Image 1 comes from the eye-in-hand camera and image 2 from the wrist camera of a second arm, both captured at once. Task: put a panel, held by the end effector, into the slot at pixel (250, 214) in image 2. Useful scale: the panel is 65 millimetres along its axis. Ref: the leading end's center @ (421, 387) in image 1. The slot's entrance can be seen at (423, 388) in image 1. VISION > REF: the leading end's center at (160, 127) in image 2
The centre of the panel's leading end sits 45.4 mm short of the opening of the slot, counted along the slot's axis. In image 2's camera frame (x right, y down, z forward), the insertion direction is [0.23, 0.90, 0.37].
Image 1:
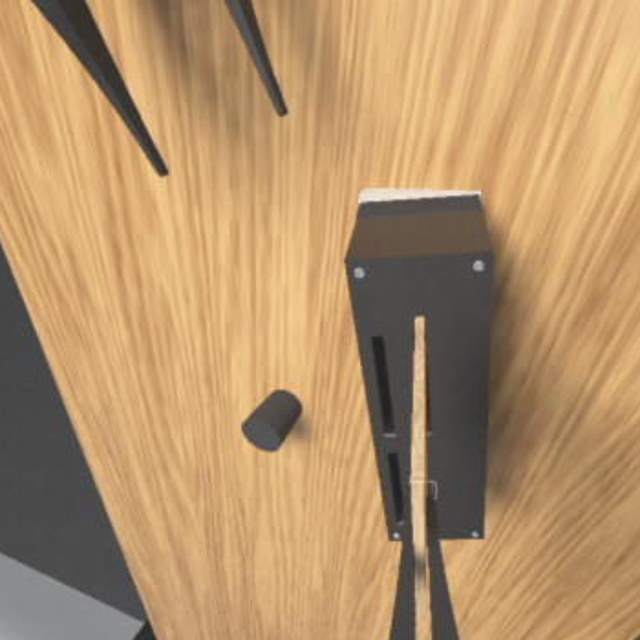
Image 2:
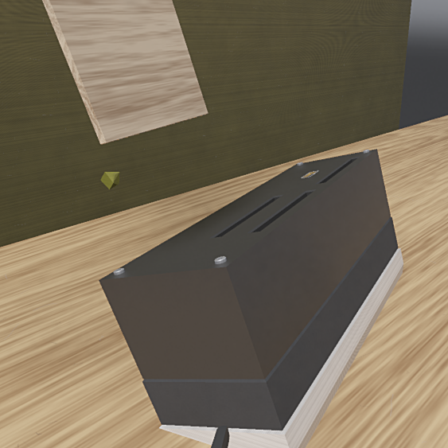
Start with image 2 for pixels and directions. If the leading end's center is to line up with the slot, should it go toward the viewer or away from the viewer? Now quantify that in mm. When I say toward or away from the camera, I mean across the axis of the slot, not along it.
away, 29 mm

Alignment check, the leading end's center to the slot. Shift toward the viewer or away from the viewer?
away
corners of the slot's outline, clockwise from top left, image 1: (414, 335), (425, 334), (431, 433), (421, 434)
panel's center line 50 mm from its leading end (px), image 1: (420, 508)
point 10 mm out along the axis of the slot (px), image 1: (423, 402)
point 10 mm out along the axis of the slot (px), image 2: (243, 192)
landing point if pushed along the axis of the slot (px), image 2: (202, 244)
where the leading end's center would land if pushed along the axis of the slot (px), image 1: (421, 318)
